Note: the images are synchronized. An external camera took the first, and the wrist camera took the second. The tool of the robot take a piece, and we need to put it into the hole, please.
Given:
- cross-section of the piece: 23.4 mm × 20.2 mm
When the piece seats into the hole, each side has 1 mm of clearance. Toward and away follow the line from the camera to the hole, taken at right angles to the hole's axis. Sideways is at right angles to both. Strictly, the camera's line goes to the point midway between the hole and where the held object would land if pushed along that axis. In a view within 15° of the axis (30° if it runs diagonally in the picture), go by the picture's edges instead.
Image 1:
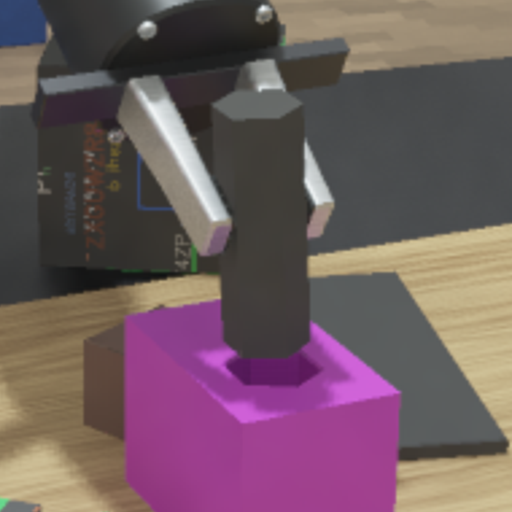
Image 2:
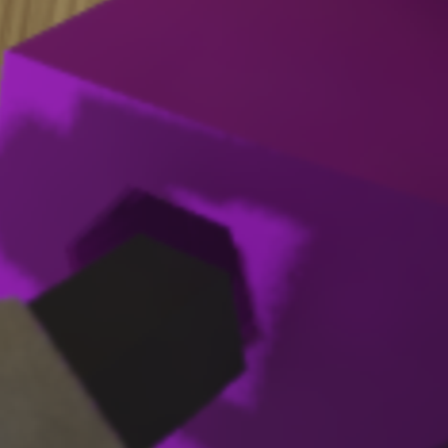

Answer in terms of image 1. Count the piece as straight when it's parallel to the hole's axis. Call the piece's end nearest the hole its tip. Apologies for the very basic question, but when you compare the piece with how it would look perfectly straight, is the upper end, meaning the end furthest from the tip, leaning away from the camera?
No

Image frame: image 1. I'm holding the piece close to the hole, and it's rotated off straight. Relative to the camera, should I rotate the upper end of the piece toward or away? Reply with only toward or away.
away

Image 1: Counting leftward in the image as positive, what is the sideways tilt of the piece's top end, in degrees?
3.2°

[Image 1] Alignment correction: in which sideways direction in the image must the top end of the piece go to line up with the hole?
Right

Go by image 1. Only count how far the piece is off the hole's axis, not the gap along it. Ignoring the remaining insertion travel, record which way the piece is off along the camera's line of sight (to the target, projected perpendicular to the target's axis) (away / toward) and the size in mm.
Away, 4 mm

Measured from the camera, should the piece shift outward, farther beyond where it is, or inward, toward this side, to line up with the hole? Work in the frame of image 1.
Inward

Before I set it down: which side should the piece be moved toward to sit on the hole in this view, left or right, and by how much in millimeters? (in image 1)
Right, 2 millimeters

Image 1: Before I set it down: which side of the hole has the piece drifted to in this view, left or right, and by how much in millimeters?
Left, 2 millimeters

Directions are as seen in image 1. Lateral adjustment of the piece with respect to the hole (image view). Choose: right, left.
Right
